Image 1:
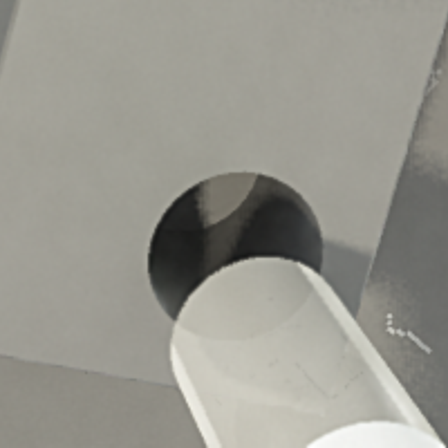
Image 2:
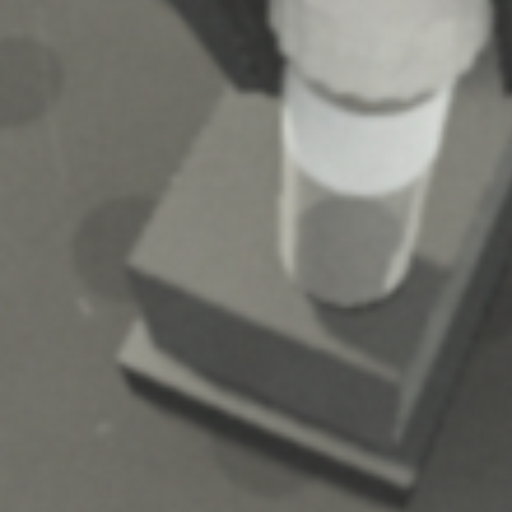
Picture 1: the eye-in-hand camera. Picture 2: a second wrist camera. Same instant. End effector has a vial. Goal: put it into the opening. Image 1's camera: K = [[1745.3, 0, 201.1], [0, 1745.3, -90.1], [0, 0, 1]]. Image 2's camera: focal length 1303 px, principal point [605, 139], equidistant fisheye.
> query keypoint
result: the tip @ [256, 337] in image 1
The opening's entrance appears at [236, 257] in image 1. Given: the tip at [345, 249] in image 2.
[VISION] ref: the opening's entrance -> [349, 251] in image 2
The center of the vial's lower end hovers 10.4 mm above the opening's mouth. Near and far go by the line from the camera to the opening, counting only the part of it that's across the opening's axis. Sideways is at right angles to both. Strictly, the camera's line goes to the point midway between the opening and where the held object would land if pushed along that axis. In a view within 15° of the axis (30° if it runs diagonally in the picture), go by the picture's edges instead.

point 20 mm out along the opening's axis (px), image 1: [277, 337]
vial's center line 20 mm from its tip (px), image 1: [311, 432]
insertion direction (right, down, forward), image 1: [-0.18, -0.19, 0.96]
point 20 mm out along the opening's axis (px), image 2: [351, 189]
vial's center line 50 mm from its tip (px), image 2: [371, 58]
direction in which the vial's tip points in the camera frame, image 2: [-0.23, 0.48, 0.85]
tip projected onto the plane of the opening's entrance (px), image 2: [345, 278]
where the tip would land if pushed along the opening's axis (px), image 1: [236, 295]

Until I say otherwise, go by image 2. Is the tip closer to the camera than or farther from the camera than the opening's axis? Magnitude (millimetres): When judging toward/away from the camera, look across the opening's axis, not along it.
closer, 4.4 mm

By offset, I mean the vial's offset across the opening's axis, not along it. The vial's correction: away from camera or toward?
Away from the camera.

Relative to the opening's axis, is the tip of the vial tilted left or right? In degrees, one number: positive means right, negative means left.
-3

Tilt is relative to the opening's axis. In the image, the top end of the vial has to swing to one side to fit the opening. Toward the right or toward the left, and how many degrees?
Toward the left, 3°

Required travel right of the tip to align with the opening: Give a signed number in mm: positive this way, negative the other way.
0.5

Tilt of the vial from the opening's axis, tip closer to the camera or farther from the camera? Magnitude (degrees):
farther, 1 degree

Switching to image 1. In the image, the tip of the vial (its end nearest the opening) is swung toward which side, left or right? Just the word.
left

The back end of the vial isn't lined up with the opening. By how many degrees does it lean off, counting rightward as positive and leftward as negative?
+2°

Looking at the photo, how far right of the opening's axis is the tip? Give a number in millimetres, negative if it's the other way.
-1.9

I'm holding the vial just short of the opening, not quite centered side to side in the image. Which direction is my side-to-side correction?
Rightward.
